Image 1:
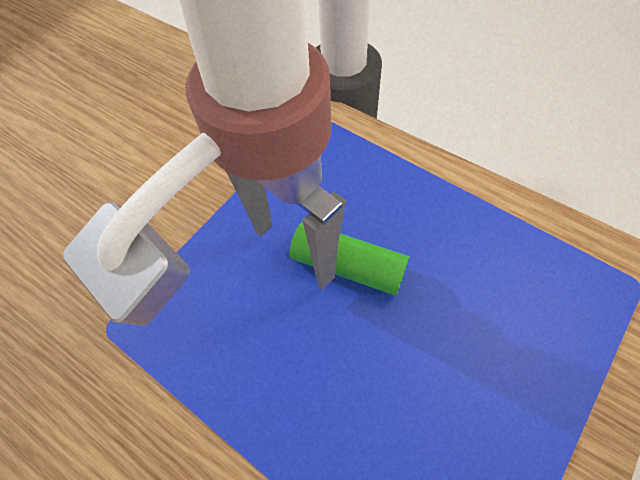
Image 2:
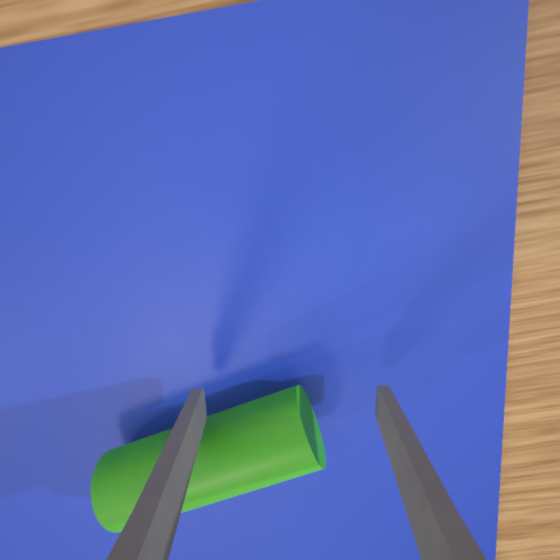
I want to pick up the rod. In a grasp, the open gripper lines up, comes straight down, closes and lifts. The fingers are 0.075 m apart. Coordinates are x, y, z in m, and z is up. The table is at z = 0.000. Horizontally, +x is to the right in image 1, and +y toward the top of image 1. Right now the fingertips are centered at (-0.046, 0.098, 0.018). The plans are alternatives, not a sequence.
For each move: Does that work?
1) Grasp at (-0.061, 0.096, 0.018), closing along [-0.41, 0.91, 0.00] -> No
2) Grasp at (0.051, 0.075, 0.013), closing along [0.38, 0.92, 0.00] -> Yes
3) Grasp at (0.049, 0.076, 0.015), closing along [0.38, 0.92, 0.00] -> Yes
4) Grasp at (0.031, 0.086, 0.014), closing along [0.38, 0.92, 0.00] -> Yes
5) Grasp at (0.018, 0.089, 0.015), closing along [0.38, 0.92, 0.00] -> Yes
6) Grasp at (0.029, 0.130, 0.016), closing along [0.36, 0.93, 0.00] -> No
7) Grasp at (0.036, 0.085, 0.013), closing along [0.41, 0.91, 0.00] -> Yes
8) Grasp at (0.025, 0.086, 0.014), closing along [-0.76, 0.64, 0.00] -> No
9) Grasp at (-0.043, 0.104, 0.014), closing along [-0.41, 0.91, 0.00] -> No
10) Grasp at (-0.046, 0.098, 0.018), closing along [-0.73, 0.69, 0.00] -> No
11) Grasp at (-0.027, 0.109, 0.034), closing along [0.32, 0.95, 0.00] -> No
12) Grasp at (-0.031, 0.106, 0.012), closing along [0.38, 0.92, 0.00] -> Yes
